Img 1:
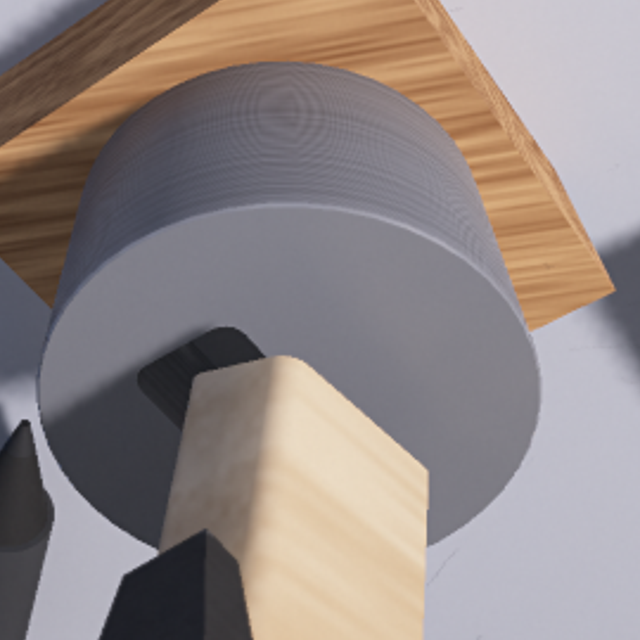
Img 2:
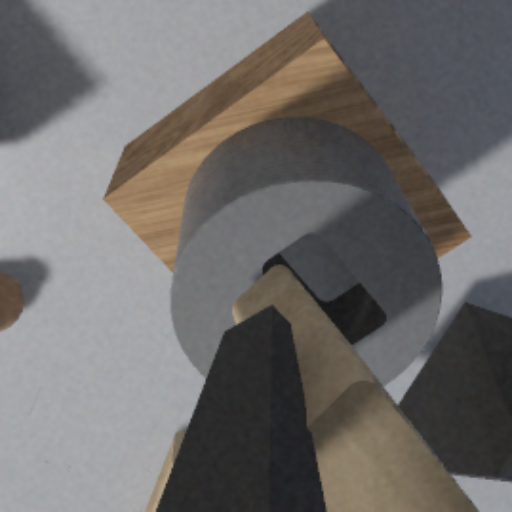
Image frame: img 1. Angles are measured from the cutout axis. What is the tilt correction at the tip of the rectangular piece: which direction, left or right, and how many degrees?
Left, 9°
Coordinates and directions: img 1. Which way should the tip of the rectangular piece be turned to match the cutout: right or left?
Left
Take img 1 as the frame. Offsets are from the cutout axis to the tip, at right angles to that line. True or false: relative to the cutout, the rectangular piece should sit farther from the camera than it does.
True
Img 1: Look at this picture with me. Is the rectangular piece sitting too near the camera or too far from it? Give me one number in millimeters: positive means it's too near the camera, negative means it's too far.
+4.8 mm
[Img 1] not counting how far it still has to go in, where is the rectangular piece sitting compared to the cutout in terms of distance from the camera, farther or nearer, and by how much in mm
nearer, 4.8 mm
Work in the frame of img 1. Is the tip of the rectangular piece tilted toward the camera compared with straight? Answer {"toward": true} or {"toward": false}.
{"toward": true}
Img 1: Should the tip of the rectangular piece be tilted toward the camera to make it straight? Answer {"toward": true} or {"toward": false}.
{"toward": false}
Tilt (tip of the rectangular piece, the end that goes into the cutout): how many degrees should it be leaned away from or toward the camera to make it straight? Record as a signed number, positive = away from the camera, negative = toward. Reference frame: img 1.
18°
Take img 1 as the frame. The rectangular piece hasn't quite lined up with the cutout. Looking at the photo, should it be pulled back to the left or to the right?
It should be pulled back to the left.
